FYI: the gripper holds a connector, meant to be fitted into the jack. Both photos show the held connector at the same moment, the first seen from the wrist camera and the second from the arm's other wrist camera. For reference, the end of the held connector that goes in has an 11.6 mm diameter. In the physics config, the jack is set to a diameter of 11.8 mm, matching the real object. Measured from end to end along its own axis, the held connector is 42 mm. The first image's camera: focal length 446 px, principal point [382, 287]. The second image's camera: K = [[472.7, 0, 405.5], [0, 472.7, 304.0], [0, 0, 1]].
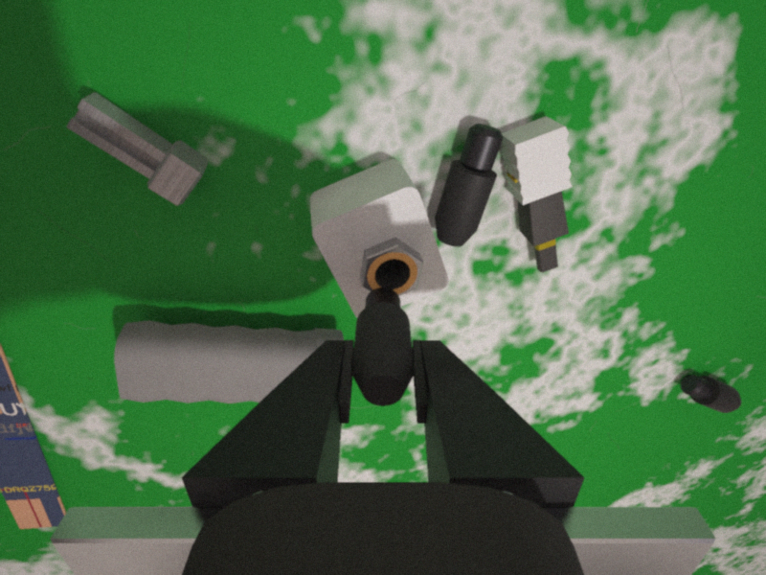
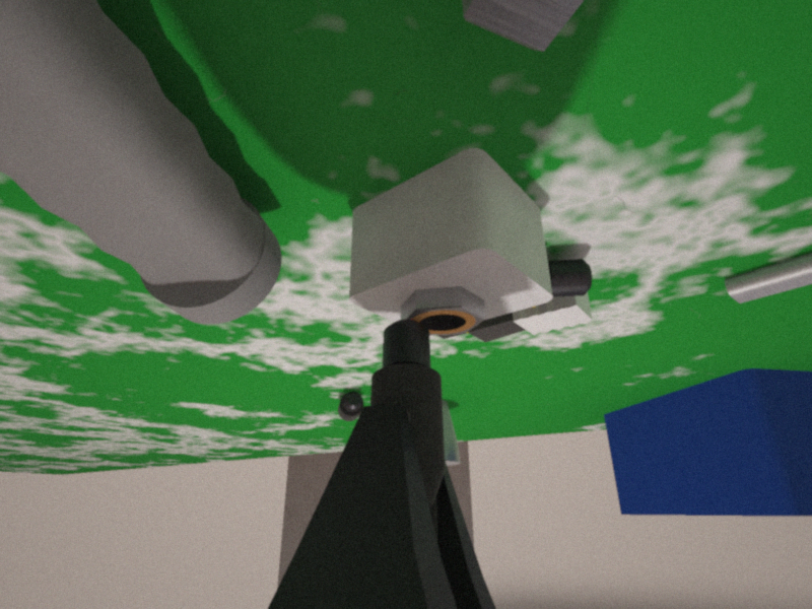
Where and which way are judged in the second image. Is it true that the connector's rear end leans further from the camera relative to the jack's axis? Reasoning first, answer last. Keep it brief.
If it were straight, the connector would be seen about 69° from end-on
It's seen about 59° from end-on
Its rear end leans 69 - 59 = 10° nearer to the camera, so its tip points further from the camera
Final answer: No

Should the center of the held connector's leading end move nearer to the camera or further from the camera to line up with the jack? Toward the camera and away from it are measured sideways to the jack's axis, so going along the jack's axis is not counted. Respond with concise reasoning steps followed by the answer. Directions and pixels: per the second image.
The second image: tip at [406, 327], jack at [442, 322]
The first image: tip at [382, 299], jack at [392, 274]
Let g be the gap along the axis, d the offset away from the second image's camera, and s the offset to the right in the second image
s ≈ -9.1 mm
In the second image it looks 0.8 mm out along the axis: 0.93 g + 0.36 d + 0.01 s = 0.8
In the first image it looks -5.7 mm across the axis (right is positive): 0.84 d + 0.54 s = -5.7
Solving: g = 1.3 mm, d = -0.9 mm
Final answer: Further
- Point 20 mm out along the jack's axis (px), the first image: [405, 311]
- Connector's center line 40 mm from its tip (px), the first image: [382, 385]
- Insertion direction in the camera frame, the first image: [-0.16, -0.56, 0.81]
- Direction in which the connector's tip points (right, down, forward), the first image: [0.00, -0.53, 0.85]
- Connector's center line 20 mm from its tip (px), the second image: [406, 403]
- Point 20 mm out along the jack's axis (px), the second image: [446, 401]
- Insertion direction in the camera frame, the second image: [-0.01, -0.92, 0.40]
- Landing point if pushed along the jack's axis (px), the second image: [406, 322]
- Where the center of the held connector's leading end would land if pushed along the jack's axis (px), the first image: [382, 297]

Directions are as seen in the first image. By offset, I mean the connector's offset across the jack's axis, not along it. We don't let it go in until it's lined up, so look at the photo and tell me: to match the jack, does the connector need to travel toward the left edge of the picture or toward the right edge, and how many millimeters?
Toward the right edge, 5.4 mm

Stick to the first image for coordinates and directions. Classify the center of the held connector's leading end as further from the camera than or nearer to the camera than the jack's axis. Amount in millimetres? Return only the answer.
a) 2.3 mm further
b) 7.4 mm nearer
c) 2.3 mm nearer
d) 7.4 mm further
d

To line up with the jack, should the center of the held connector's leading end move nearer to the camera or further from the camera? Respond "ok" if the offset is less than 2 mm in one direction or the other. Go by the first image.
Nearer

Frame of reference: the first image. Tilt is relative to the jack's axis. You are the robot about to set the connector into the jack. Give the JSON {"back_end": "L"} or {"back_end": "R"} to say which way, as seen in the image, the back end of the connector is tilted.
{"back_end": "L"}

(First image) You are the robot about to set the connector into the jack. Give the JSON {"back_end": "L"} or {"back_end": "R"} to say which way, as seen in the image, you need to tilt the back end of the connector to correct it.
{"back_end": "R"}
